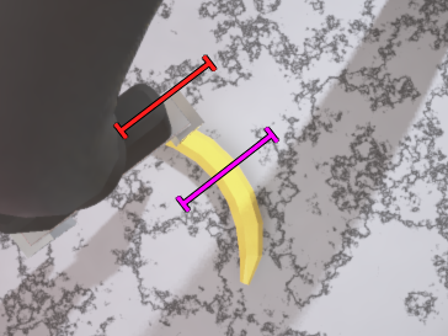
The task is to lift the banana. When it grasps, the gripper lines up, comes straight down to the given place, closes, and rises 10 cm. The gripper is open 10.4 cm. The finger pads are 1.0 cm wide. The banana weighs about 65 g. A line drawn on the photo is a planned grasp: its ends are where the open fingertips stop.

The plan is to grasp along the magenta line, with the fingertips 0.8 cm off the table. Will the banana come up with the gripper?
Yes.
